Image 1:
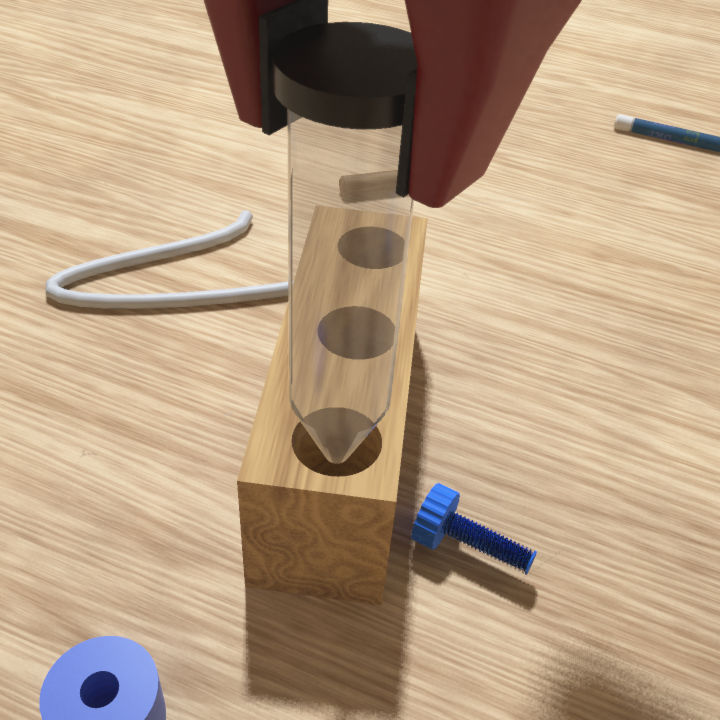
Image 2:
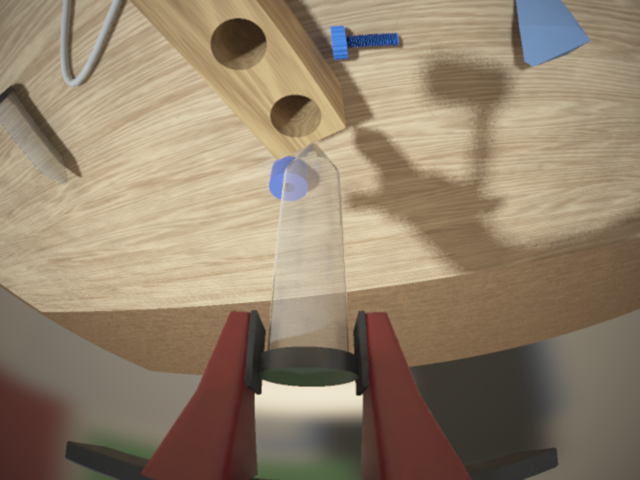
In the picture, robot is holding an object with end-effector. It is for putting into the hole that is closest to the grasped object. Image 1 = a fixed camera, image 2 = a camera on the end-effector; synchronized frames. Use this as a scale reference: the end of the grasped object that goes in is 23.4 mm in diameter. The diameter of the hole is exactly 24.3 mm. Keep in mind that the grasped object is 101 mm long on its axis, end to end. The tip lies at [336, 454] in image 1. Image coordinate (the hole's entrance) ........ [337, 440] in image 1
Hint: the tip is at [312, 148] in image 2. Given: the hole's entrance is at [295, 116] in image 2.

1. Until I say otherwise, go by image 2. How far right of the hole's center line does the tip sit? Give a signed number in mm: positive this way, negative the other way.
9

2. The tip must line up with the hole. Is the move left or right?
Left

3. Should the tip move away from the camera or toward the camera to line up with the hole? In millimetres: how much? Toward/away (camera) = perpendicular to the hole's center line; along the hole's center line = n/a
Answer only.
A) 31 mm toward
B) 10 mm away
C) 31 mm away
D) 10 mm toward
D
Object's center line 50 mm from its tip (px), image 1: [345, 298]
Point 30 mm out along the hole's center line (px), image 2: [291, 155]
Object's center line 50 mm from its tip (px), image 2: [310, 232]
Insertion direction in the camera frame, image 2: [0.00, -0.80, 0.60]
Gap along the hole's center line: 11 mm
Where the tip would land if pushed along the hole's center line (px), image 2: [313, 135]
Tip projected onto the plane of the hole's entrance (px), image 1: [335, 481]
